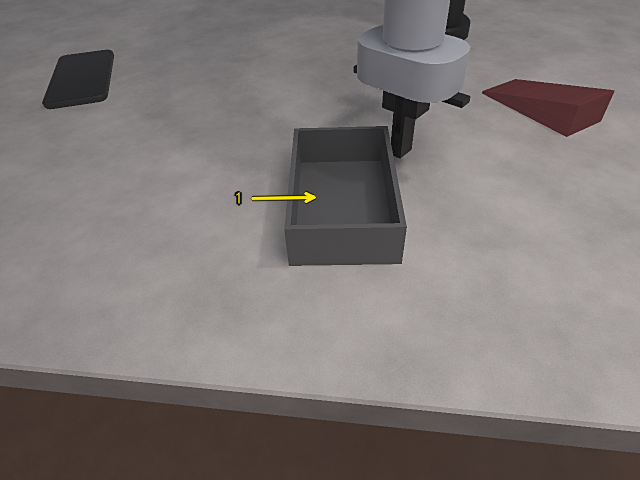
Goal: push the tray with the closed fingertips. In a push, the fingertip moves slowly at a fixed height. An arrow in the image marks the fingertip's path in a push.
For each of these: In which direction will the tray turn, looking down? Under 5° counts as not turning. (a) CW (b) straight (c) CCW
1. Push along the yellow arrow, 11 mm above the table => b
